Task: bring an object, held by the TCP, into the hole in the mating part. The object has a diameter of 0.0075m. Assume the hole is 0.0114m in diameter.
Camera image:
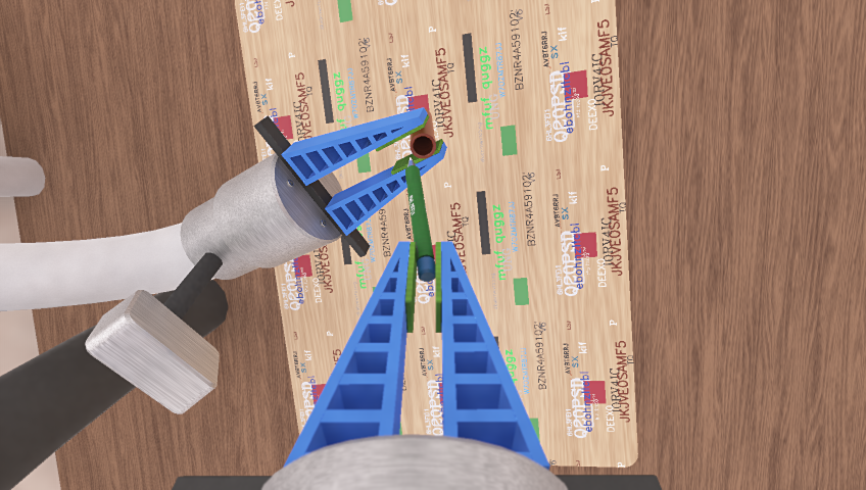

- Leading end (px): (410, 158)
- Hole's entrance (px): (423, 146)
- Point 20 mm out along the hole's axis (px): (423, 158)
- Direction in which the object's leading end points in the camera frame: [-0.13, -0.69, 0.72]
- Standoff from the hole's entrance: 1.82 cm
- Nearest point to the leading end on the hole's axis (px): (423, 156)
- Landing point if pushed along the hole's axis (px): (410, 147)

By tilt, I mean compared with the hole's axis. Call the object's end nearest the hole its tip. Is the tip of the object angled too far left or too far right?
Too far left

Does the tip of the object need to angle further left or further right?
Further right

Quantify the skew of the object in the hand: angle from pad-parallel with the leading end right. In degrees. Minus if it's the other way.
-7

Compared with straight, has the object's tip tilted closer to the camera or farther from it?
Closer to the camera.
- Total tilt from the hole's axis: 13 deg
